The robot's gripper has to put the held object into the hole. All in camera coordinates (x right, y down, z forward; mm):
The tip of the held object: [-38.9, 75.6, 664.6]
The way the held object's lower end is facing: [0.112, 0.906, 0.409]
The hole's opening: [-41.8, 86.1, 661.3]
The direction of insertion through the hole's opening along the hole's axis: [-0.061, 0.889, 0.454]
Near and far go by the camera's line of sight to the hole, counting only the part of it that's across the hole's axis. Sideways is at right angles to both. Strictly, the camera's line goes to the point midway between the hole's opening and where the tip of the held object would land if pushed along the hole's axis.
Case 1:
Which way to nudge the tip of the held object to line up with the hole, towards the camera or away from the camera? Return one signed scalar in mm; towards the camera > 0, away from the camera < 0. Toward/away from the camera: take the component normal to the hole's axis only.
8
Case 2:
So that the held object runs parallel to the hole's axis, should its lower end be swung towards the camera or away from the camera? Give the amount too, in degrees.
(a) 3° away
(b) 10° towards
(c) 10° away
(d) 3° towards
a
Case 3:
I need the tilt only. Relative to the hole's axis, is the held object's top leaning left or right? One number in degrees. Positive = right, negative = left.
-10
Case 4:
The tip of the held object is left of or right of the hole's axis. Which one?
right
